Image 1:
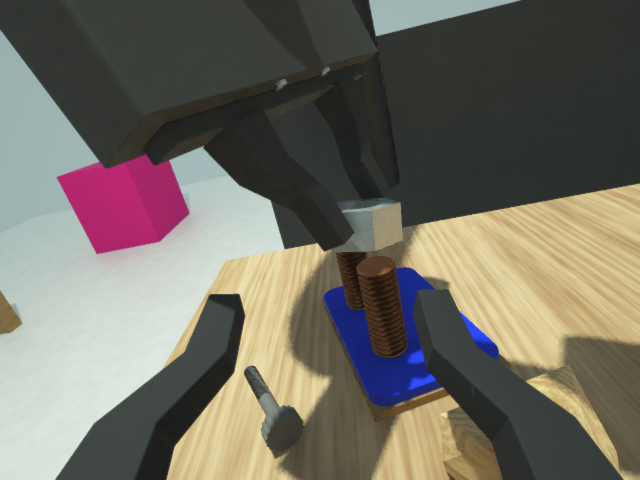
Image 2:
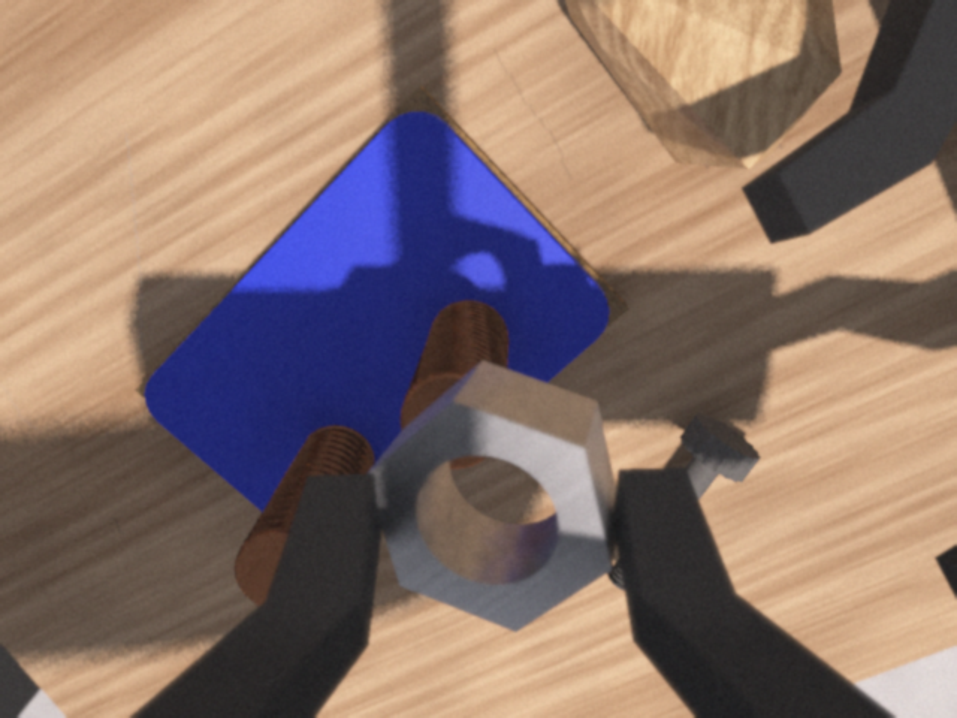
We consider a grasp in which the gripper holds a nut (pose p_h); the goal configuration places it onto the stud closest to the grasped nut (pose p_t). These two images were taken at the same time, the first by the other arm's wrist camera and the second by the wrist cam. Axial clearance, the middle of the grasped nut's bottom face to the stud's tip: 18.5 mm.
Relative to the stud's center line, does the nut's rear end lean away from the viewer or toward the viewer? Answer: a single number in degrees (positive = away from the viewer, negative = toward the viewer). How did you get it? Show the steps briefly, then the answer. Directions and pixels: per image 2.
If it were straight, the nut would be seen about 27° from end-on
It's seen about 29° from end-on
Its rear end leans 29 - 27 = 2° away from the viewer, so its leading end points toward the viewer
=> 2

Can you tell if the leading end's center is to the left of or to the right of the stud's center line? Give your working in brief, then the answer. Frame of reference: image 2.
Leading end at (510, 467), stud at (451, 423)
Gap along the axis ≈ 18.5 mm
Pushed straight on, it lands at (512, 420)
Its miss has a component of 60.1 px to the right
Scale that way ≈ 5.44 px/mm
Offset = 60.1 / 5.44 = 11.0 mm
=> Right

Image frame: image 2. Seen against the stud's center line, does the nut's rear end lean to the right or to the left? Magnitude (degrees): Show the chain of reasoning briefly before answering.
Leading end at (510, 467)
10 mm back along its center line: (497, 497)
If it were straight, that would be at (509, 498)
The difference has a component of 12.6 px to the left
At about 6.73 px/mm, that's 12.6 / 6.73 = 1.9 mm
Its rear end leans asin(1.9 / 10) = 11° that way, so its leading end points to the right
=> Left, 11°

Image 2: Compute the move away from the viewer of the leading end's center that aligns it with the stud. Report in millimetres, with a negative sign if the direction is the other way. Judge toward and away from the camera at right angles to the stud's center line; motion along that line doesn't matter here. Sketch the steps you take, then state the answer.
Image 2: leading end at (510, 467), stud at (451, 423)
Image 1: leading end at (361, 241), stud at (375, 264)
Let g be the gap along the axis, d the offset away from image 2's camera, and s the offset to the right in image 2
s ≈ 11.0 mm
In image 2 it looks 4.9 mm out along the axis: 0.41 g + 0.91 d - 0.08 s = 4.9
In image 1 it looks 11.3 mm out along the axis: 0.88 g + 0.27 d - 0.4 s = 11.3
Solving: g = 18.4 mm, d = -2.0 mm
=> 2.0

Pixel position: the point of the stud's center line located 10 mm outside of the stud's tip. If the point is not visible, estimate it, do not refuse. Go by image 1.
(372, 246)

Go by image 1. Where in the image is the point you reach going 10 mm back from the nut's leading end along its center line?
(359, 220)

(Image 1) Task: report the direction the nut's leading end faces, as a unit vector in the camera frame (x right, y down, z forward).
[0.12, 0.96, 0.25]

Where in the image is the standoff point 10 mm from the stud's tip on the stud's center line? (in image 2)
(446, 447)

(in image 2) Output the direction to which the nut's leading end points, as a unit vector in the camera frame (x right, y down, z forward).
[0.24, -0.32, 0.92]

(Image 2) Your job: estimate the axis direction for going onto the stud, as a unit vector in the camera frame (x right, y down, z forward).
[0.05, -0.33, 0.94]

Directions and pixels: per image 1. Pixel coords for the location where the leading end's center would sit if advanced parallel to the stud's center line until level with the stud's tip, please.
(367, 276)
